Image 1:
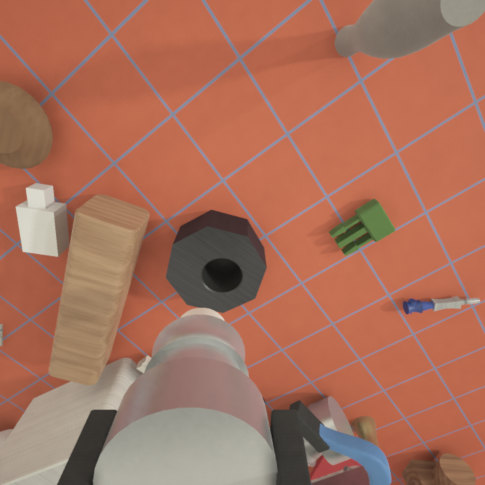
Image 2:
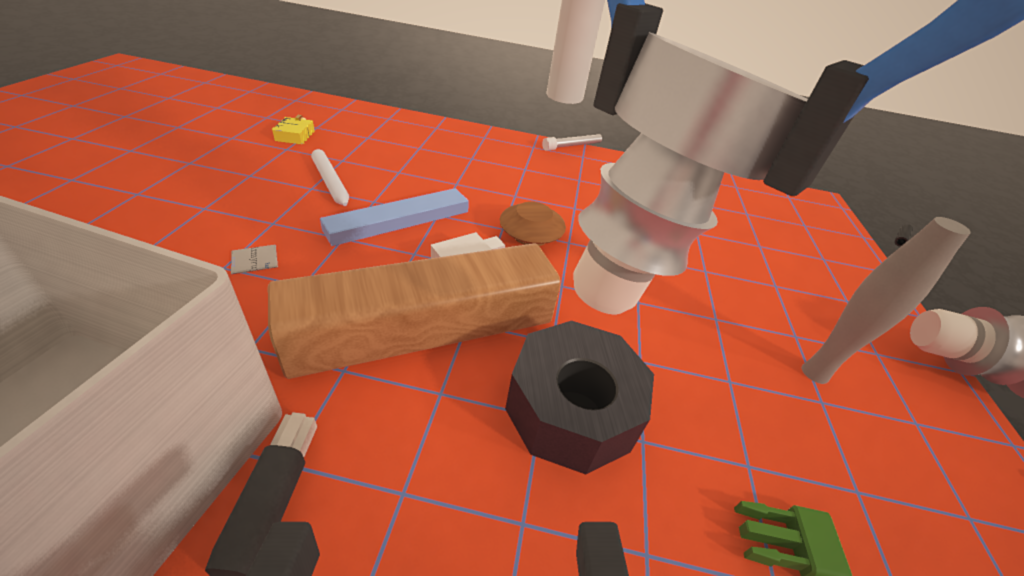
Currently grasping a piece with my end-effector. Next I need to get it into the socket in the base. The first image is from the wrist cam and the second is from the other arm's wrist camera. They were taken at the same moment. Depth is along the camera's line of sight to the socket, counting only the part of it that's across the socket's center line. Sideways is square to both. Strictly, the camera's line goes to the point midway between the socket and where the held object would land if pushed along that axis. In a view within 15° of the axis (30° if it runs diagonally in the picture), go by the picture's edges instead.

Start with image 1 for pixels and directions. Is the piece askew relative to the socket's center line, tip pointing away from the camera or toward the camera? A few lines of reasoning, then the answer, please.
If it were straight, the piece would be seen about 42° from end-on
It's seen about 29° from end-on
Its rear end leans 42 - 29 = 13° toward the camera, so its tip points away from the camera
Answer: Away
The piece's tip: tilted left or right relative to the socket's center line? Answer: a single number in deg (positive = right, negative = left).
-3
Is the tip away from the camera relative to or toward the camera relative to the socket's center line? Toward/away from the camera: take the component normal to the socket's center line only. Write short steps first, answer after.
Image 1: tip at (201, 326), socket at (221, 276)
Image 2: tip at (600, 294), socket at (587, 382)
Let g be the gap along the axis, d the offset away from image 1's camera, and s the offset to the right in image 1
s ≈ -7.4 mm
In image 1 it looks 25.7 mm out along the axis: 0.55 g + 0.84 d + 0.03 s = 25.7
In image 2 it looks 31.2 mm out along the axis: 0.64 g - 0.66 d - 0.4 s = 31.2
Solving: g = 45.3 mm, d = 1.2 mm
Answer: Away
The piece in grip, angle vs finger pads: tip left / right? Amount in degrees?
4 degrees left
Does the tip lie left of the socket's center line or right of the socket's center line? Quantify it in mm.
7.4 mm left
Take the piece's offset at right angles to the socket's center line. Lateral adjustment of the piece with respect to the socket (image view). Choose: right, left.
Right
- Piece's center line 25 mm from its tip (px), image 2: (632, 238)
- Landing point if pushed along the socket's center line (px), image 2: (574, 371)
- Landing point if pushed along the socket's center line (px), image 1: (210, 276)
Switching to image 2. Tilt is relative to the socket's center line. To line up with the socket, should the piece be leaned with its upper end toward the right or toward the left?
Its upper end should be leaned toward the left.
